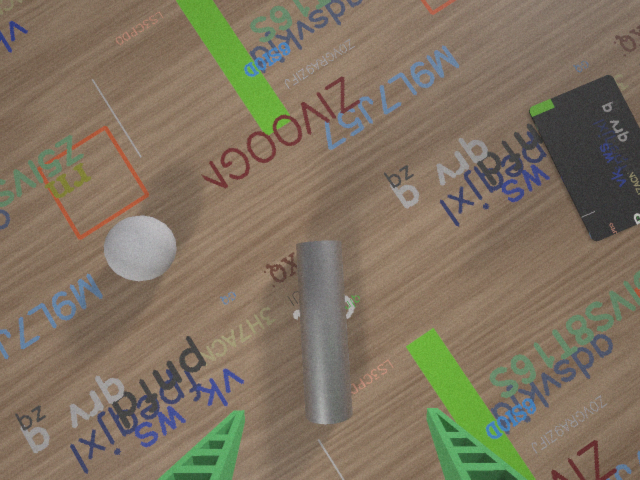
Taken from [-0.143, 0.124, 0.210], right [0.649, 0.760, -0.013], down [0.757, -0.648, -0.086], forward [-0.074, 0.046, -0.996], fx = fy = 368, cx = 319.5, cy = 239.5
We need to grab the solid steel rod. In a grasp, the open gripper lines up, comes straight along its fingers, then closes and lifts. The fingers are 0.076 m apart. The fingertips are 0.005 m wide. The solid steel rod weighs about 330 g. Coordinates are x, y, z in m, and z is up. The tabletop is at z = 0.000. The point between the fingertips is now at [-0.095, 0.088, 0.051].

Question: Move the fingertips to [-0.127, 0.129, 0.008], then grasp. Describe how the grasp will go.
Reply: It's held firmly, and lifts cleanly.

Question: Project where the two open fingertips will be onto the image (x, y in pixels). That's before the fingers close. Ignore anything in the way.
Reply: [281, 289] and [421, 287]

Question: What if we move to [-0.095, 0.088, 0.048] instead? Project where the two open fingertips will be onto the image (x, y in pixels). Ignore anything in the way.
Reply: [245, 413] and [425, 411]

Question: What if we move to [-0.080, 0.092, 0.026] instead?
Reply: [281, 414] and [439, 412]

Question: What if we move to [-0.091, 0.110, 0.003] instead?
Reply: [299, 362] and [437, 360]

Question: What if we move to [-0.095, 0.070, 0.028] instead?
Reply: [226, 421] and [385, 420]
